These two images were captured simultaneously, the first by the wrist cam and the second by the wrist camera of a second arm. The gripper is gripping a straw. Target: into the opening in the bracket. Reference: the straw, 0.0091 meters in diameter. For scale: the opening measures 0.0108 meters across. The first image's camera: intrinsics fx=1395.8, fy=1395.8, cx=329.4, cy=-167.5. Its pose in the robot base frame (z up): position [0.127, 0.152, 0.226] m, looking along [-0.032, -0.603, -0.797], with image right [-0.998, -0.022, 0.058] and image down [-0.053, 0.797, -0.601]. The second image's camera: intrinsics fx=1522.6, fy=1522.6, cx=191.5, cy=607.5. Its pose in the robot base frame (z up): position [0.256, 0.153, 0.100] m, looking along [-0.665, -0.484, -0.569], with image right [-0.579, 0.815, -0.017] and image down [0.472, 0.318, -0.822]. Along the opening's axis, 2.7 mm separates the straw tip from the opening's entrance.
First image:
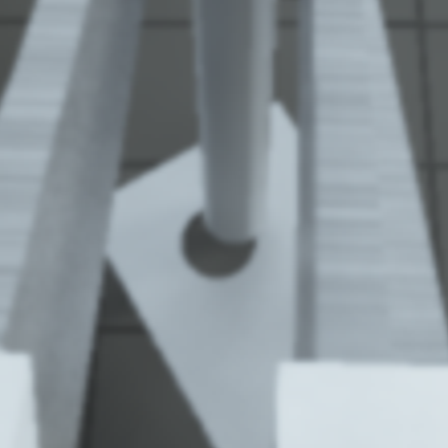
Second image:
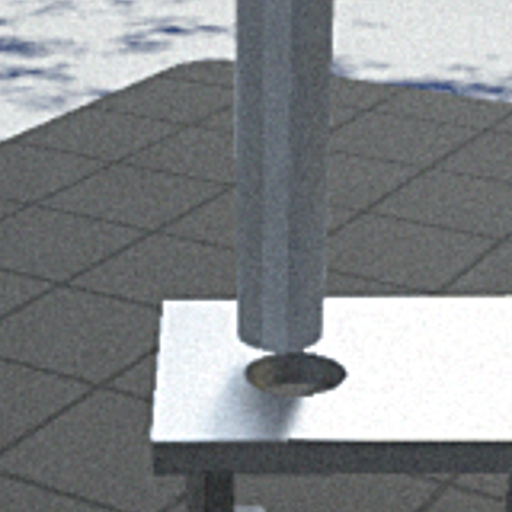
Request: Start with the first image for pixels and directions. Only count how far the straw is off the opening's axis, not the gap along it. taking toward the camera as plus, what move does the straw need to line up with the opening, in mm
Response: +3 mm
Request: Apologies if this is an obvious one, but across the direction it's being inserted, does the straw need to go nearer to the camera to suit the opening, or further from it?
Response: nearer
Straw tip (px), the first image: [235, 212]
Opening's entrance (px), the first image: [218, 241]
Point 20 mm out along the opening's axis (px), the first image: [217, 186]
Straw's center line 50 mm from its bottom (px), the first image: [234, 44]
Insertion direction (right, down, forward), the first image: [-0.06, 0.60, 0.80]
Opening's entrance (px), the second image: [296, 373]
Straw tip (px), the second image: [280, 334]
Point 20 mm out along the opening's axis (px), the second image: [300, 183]
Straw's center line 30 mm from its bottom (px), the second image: [284, 37]
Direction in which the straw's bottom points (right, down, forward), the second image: [0.02, 0.82, 0.57]
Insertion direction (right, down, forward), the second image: [0.02, 0.82, 0.57]
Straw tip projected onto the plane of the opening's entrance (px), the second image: [279, 357]
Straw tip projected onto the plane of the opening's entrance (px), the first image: [235, 219]
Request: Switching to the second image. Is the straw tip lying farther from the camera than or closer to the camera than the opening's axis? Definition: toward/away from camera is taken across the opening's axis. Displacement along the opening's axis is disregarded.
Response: Farther
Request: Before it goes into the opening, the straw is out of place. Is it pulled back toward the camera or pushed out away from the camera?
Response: Pushed out
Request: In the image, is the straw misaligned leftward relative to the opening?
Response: Yes
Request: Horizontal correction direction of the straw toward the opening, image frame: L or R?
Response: R
